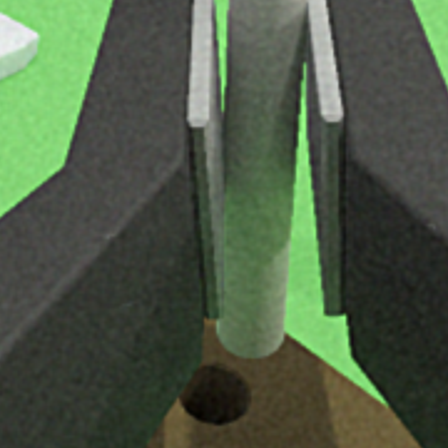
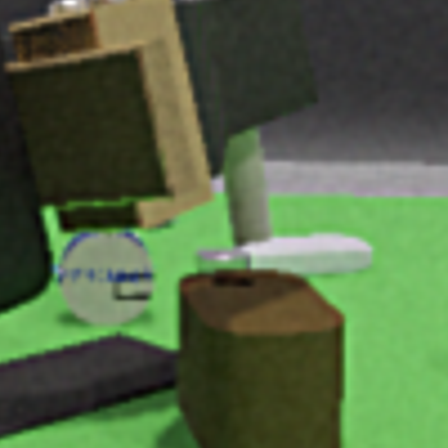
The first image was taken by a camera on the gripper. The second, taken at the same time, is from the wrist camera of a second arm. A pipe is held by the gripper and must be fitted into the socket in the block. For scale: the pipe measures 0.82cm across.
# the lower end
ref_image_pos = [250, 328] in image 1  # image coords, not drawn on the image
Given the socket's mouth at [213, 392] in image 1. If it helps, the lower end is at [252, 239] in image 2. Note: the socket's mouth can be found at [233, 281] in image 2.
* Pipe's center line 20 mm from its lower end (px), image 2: [237, 139]
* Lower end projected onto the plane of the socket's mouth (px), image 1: [240, 384]
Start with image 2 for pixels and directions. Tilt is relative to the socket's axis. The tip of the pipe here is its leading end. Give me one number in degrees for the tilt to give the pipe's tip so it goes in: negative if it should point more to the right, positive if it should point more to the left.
+9°
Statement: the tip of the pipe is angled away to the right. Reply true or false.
true
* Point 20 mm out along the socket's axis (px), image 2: [234, 181]
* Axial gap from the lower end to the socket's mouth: 9 mm
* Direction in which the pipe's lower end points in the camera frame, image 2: [0.16, 0.95, 0.28]
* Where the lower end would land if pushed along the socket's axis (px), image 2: [252, 282]
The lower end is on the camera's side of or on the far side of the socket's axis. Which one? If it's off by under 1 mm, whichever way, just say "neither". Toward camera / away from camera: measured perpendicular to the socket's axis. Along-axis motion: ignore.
neither
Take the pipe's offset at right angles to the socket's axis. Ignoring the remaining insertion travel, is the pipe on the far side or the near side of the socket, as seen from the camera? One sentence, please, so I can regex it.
It is on the near side.
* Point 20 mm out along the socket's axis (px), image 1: [235, 260]
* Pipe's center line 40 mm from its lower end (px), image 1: [264, 59]
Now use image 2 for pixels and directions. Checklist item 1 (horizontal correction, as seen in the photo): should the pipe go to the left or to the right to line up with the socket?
Left
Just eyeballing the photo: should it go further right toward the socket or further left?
It should go further left.
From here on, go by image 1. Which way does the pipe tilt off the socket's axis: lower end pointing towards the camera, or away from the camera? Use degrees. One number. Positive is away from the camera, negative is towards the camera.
7
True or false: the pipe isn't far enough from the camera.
False
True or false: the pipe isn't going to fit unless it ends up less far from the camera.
True
